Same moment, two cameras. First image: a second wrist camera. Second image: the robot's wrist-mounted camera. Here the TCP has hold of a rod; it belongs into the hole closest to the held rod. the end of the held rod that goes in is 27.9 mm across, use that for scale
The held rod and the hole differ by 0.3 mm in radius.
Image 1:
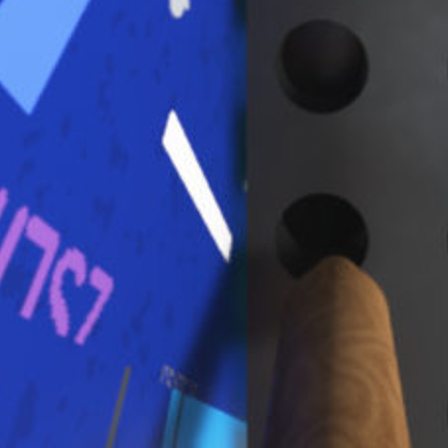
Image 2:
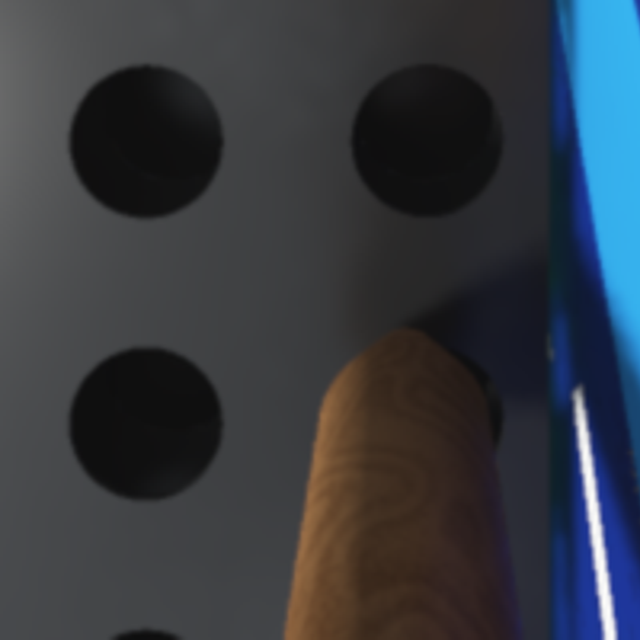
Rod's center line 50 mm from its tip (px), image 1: (336, 440)
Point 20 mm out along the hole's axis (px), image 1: (318, 283)
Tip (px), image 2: (405, 363)
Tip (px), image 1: (335, 277)
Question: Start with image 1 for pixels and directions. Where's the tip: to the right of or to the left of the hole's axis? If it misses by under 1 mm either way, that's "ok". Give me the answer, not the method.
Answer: Right
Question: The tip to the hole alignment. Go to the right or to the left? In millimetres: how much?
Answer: Left, 4.5 mm
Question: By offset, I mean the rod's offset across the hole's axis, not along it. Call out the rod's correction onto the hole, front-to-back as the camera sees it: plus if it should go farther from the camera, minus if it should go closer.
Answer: -10.8 mm
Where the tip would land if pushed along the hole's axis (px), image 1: (335, 277)
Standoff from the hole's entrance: 0.2 mm
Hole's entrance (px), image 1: (321, 240)
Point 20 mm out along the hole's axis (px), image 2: (432, 511)
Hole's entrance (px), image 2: (427, 422)
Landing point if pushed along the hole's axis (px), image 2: (405, 362)
